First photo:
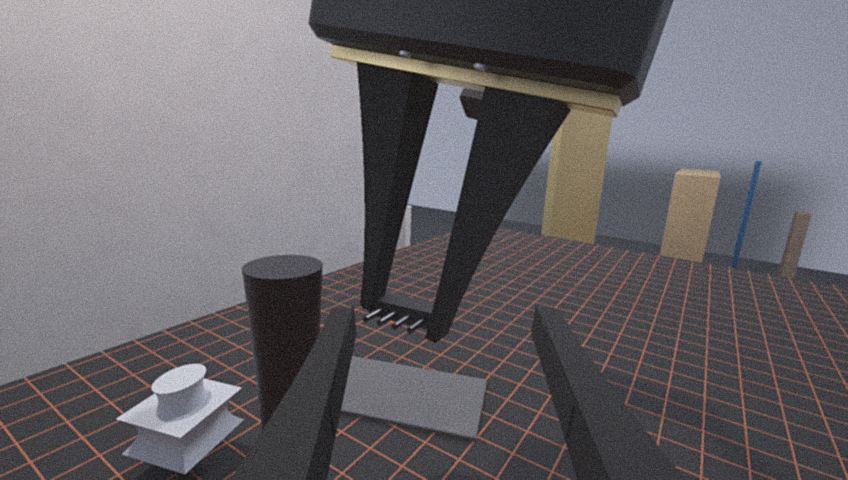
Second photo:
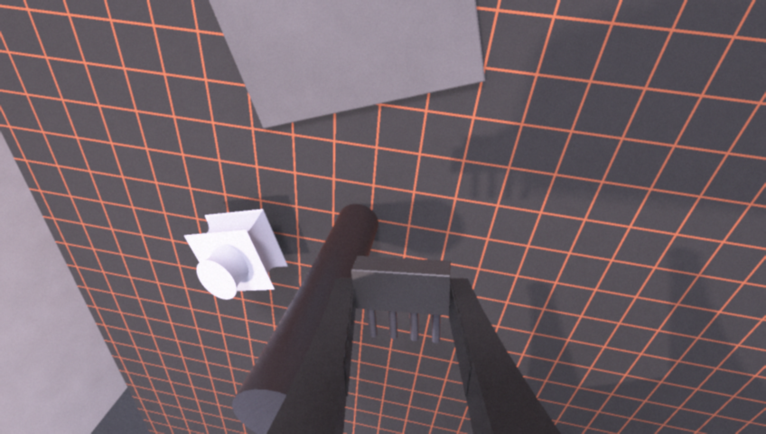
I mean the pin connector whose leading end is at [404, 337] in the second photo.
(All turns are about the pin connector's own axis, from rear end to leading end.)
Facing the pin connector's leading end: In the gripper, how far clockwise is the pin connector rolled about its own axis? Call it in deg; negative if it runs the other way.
-10

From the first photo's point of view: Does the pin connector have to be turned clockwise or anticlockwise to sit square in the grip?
Clockwise

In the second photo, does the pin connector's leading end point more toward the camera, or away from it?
Away
